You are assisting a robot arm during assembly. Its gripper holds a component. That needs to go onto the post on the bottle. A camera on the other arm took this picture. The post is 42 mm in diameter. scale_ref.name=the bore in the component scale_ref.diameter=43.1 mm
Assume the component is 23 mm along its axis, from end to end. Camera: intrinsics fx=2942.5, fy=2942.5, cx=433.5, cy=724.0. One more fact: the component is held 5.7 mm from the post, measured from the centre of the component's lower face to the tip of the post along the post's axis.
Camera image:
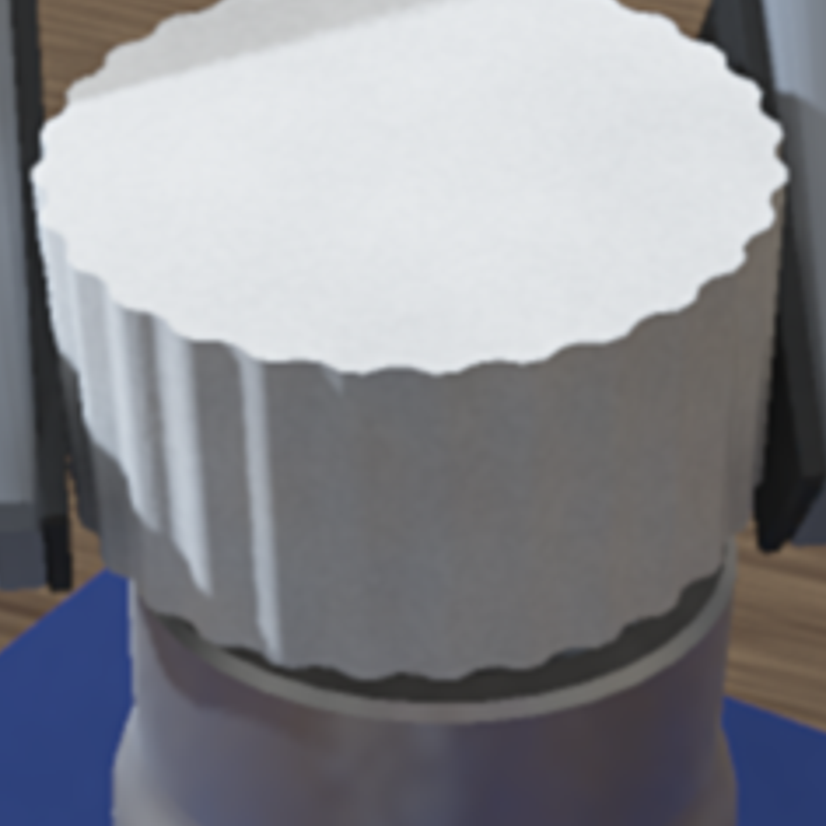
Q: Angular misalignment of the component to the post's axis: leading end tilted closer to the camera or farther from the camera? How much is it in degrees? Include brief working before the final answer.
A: Leading end at (415, 450)
20 mm back along its center line: (410, 197)
If it were straight, that would be at (422, 183)
The difference has a component of 13.5 px closer to the camera
At about 7.29 px/mm, that's 13.5 / 7.29 = 1.9 mm
Its top leans asin(1.9 / 20) = 5° that way, so its leading end points farther from the camera
=> 5° farther
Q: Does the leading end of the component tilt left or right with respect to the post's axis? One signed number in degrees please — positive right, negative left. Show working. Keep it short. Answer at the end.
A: Leading end at (415, 450)
20 mm back along its center line: (410, 197)
If it were straight, that would be at (422, 183)
The difference has a component of 11.4 px left
At about 15.77 px/mm, that's 11.4 / 15.77 = 0.7 mm
Its top leans asin(0.7 / 20) = 2° that way, so its leading end points right
=> 2
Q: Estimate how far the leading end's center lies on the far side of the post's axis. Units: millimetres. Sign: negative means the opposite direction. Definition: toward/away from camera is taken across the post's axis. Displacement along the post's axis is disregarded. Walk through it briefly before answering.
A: Leading end at (415, 450), post at (433, 528)
Gap along the axis ≈ 5.7 mm
Pushed straight on, it lands at (414, 520)
Its miss has a component of 6.8 px farther from the camera
Scale that way ≈ 8.03 px/mm
Offset = 6.8 / 8.03 = 0.8 mm
=> 0.8
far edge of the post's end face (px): (436, 378)
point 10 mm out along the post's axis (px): (437, 402)
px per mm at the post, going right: 14.5
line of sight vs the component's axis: 53°
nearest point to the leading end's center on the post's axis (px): (435, 457)
